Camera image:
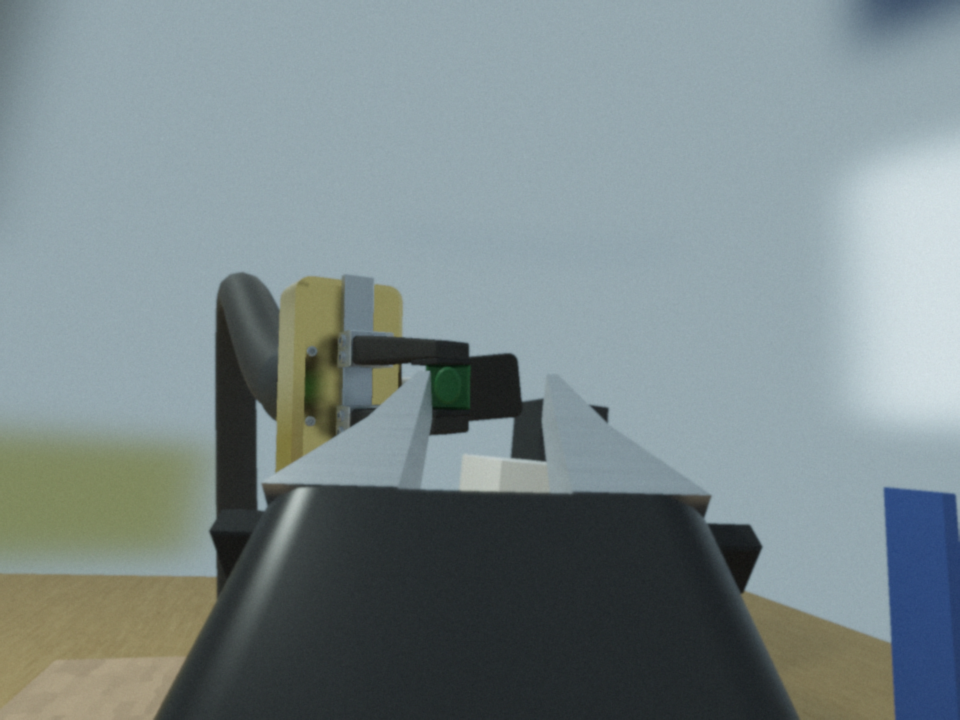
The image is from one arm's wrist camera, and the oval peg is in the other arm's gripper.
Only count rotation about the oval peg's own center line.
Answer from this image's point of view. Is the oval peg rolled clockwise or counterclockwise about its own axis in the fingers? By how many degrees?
0°
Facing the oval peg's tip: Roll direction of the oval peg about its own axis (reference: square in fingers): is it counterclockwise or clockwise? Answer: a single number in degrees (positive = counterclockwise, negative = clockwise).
0
